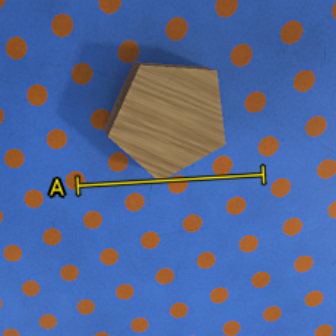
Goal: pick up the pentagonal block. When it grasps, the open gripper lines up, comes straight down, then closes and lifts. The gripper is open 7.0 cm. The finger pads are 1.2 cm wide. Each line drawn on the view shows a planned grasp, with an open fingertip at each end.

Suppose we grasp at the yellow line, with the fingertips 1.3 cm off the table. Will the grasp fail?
Yes
